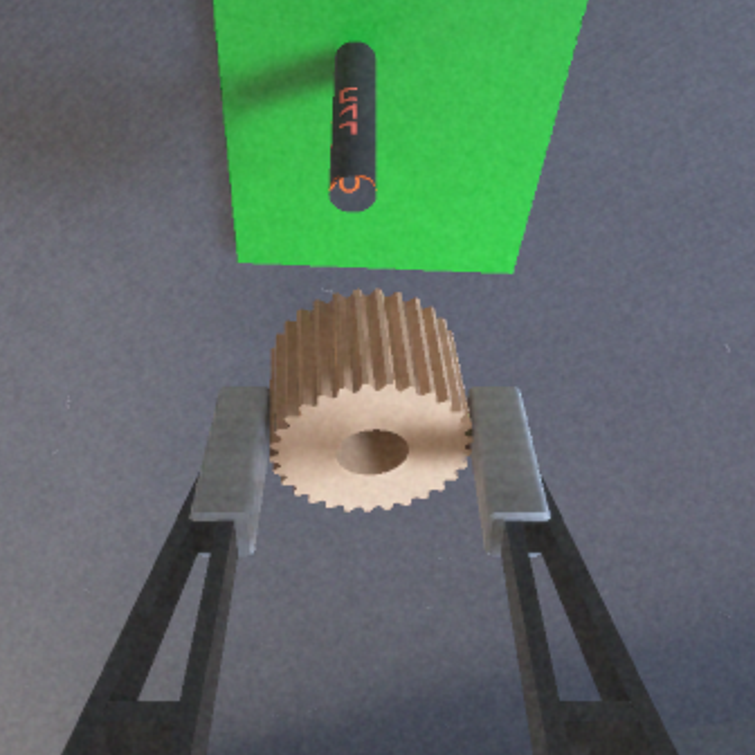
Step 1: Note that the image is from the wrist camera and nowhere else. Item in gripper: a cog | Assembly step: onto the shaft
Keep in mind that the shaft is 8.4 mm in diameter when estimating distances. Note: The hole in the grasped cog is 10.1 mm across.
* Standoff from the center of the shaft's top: 0.0336 m
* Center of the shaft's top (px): (352, 195)
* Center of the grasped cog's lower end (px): (363, 358)
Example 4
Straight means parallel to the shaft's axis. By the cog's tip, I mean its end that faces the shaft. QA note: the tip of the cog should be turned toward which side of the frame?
Right
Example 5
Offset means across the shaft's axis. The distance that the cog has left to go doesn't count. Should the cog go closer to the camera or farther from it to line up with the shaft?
Closer
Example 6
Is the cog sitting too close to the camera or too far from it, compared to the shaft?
Too far
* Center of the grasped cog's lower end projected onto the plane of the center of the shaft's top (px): (364, 207)
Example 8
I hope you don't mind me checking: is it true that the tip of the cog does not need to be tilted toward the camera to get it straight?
No
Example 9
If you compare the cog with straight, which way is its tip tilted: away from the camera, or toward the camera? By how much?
Away from the camera, 7 degrees
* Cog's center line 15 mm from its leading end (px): (370, 435)
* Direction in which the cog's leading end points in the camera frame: [-0.08, -0.70, 0.71]
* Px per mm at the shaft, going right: 5.7
